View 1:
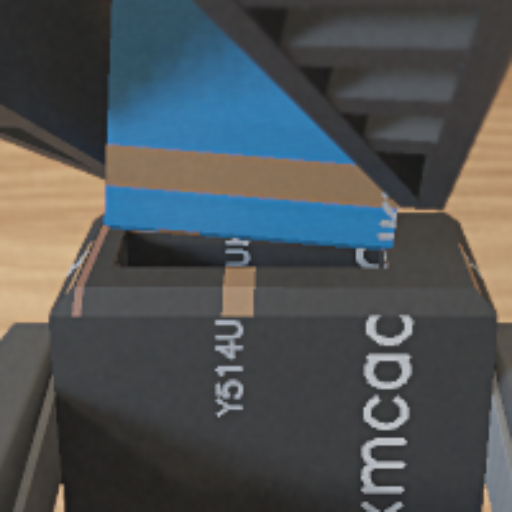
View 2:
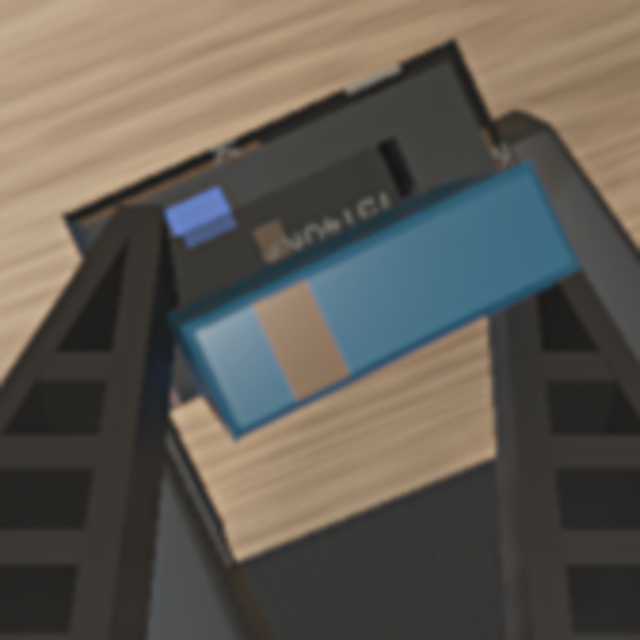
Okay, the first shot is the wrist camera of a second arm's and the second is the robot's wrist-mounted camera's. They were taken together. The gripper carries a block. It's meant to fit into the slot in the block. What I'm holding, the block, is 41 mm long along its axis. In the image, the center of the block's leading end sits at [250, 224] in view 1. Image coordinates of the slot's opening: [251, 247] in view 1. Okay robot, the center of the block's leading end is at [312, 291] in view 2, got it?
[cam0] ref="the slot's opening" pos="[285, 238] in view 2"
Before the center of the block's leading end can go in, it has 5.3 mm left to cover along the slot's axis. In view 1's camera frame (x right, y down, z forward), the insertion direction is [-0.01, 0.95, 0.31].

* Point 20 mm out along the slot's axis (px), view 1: [250, 71]
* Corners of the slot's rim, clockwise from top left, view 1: [126, 228], [380, 228], [388, 267], [110, 267]
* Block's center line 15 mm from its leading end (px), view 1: [262, 83]
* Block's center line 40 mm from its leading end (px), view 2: [386, 297]
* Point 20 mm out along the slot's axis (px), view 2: [294, 242]
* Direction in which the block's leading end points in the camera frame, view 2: [-0.17, 0.11, 0.98]
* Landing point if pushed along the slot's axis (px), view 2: [309, 288]
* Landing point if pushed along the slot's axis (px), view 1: [250, 271]
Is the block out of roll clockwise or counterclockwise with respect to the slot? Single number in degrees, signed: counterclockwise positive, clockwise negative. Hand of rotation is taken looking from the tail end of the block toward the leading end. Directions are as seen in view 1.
0
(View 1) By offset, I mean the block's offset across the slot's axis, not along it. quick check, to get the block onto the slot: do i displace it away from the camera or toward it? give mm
away from the camera, 5.7 mm
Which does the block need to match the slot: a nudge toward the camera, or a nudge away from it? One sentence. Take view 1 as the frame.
It needs a nudge away from the camera.
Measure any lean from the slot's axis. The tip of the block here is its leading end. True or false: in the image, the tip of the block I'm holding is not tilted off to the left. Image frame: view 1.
False
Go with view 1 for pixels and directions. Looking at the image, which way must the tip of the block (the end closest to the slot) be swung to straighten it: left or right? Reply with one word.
right
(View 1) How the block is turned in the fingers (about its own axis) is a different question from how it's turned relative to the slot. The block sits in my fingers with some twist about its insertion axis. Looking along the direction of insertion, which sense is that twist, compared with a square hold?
Counterclockwise
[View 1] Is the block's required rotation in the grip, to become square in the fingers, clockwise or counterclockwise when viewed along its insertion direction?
Clockwise
